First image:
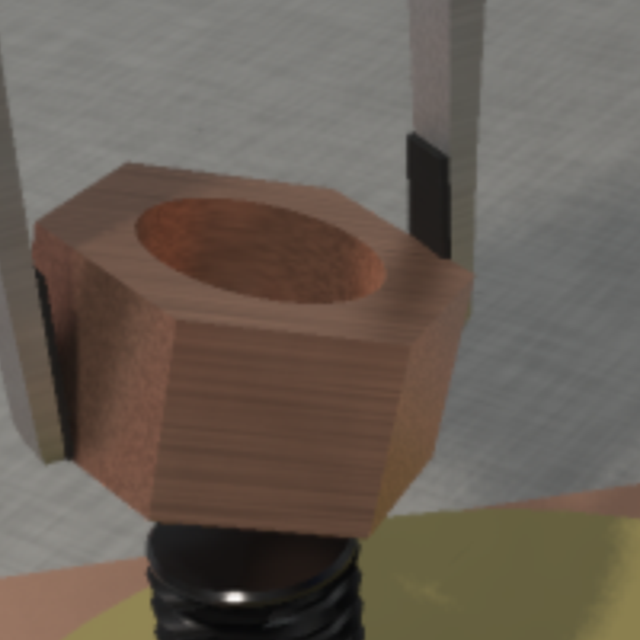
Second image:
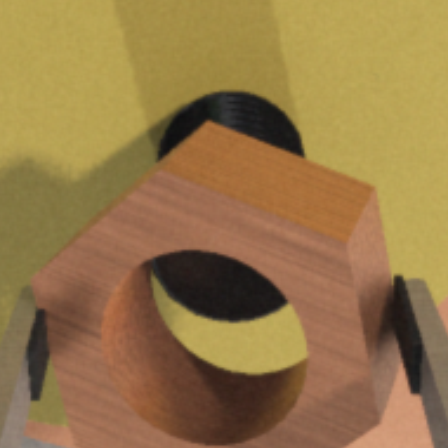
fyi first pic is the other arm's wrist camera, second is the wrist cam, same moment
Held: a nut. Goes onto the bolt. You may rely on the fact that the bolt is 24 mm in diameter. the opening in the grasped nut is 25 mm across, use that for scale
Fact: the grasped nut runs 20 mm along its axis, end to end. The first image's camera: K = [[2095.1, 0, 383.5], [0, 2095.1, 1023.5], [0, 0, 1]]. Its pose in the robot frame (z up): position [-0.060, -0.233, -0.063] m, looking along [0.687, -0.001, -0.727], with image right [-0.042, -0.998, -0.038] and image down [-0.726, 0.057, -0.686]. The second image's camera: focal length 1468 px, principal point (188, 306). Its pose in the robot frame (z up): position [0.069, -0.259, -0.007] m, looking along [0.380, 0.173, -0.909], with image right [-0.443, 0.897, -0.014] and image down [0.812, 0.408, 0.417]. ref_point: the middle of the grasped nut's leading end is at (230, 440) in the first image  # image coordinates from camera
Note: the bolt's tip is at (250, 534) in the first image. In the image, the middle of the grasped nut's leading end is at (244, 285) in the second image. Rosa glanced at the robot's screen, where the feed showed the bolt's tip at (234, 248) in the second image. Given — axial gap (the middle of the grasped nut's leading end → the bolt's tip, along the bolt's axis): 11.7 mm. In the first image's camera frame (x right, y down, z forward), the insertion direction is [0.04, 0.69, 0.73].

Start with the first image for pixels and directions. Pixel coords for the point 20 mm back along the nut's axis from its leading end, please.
(261, 252)
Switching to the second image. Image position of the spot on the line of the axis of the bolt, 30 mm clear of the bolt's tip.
(237, 345)
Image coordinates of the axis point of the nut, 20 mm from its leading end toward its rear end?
(203, 349)
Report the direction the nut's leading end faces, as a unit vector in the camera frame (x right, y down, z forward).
[0.27, -0.38, 0.88]
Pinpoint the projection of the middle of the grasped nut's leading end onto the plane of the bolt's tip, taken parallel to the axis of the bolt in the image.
(242, 250)
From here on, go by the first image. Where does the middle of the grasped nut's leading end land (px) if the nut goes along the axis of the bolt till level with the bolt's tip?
(240, 536)
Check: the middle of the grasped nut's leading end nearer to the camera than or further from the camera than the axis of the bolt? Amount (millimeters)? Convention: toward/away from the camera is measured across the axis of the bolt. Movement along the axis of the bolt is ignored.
0 mm
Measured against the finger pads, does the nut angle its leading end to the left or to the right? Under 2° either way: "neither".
Left
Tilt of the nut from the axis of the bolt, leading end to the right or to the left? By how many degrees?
Left, 14°
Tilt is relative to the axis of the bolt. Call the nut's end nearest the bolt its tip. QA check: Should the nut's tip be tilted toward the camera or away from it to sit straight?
The tip should be tilted 5° away from the camera.
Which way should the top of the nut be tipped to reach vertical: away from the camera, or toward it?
toward
